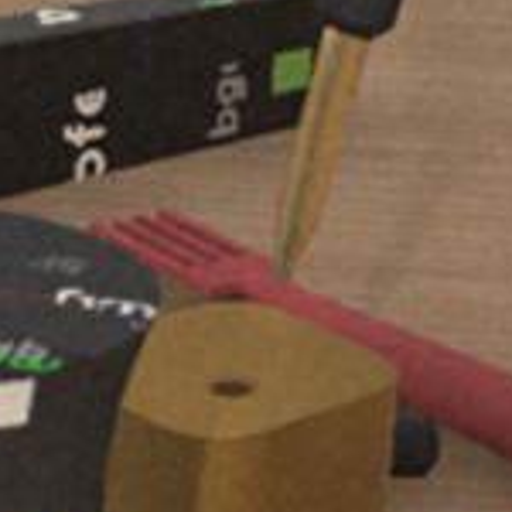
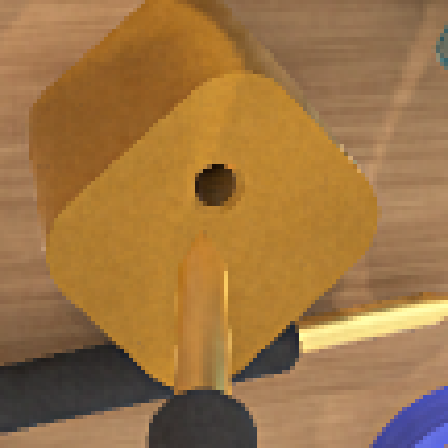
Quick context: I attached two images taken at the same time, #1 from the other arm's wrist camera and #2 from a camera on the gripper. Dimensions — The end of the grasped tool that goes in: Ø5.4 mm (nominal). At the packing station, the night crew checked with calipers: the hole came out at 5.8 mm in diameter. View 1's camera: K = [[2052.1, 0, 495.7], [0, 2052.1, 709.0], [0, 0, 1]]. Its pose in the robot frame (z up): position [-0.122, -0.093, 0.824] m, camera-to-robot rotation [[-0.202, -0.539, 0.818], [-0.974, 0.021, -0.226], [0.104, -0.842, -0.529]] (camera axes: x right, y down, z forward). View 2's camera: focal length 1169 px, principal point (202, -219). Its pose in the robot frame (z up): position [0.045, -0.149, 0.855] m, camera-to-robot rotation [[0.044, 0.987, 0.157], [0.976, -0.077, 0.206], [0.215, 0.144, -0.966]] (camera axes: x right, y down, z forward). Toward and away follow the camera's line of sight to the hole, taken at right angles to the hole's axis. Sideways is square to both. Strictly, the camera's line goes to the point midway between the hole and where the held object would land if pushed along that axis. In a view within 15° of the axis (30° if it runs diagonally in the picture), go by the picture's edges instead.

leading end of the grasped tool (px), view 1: (278, 282)
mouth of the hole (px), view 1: (230, 385)
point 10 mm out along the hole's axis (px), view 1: (233, 310)
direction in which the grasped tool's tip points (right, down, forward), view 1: [-0.31, 0.82, 0.47]
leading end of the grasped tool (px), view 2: (202, 233)
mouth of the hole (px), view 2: (217, 188)
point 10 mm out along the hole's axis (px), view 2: (235, 227)
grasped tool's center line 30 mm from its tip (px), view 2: (202, 410)
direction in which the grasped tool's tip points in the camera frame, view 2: [0.00, -0.15, 0.99]
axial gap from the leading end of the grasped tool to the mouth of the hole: 15.0 mm
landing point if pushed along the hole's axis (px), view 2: (177, 173)
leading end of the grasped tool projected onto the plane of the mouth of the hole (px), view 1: (272, 395)

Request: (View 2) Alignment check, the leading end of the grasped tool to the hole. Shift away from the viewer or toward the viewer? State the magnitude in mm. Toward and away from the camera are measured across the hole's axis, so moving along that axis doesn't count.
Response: away, 4.4 mm

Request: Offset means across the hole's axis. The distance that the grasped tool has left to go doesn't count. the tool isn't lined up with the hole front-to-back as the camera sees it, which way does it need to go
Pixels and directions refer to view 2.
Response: back, away from the camera

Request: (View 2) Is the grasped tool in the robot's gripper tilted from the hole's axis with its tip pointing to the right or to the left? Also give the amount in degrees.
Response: right, 11.6 deg

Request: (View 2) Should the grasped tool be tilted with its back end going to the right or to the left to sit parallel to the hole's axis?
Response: right

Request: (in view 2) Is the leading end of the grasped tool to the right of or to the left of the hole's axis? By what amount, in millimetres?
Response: left, 3.9 mm

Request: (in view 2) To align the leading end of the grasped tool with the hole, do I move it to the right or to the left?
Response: right

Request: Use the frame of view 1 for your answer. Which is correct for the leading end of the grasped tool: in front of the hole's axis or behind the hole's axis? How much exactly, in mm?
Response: in front, 2.2 mm

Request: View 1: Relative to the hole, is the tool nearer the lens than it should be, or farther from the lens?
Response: Nearer
